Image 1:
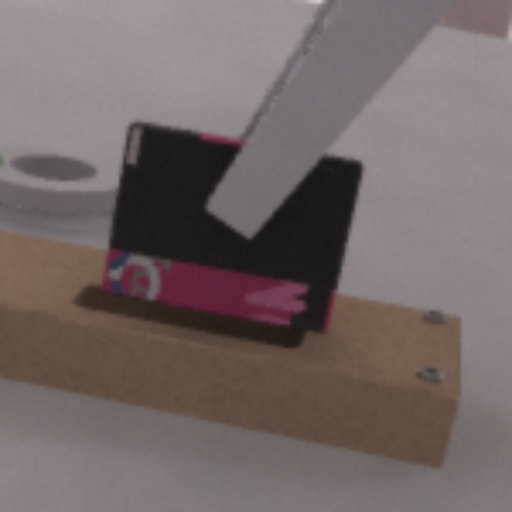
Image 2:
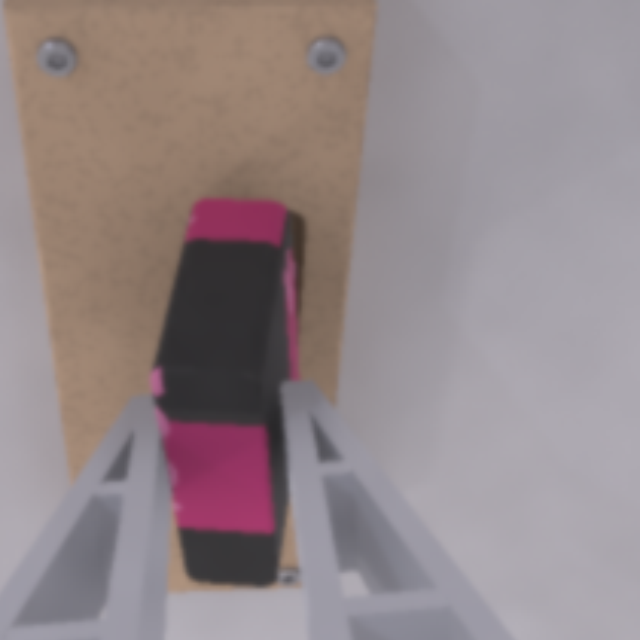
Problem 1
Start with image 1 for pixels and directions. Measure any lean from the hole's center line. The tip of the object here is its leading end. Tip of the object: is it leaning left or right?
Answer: Left.

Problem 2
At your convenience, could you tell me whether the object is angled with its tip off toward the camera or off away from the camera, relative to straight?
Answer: Toward

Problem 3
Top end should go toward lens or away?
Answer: toward

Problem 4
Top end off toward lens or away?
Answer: away

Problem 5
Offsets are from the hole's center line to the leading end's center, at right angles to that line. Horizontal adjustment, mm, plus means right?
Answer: -4.3 mm
